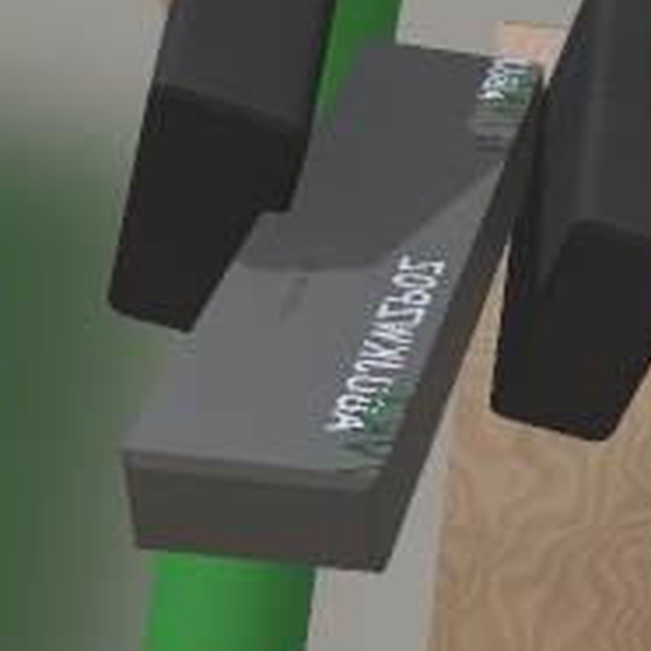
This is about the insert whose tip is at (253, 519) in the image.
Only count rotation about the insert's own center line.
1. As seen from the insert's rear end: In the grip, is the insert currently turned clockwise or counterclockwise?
clockwise
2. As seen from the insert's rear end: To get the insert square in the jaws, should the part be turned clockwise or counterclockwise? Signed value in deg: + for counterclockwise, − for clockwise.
16
